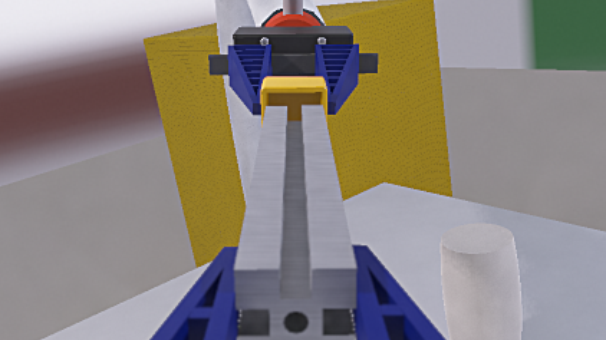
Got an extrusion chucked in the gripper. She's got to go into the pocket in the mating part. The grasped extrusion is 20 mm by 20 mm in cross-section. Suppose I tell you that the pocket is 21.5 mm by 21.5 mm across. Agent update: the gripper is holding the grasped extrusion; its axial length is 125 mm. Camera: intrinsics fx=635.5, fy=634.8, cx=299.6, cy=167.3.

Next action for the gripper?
It's lined up and straight, so guide it straight in.
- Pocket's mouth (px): [294, 119]
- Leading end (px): [294, 133]
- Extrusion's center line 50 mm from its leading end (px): [295, 178]
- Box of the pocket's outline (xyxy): [266, 92, 322, 146]
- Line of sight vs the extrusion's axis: 15°
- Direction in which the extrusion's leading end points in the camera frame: [-0.01, -0.31, 0.95]

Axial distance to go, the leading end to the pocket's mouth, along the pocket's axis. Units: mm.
Hard to tell when looking along the axis: probably 13 to 39 mm. A look from the side would settle it.
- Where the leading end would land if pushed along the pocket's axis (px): [294, 118]
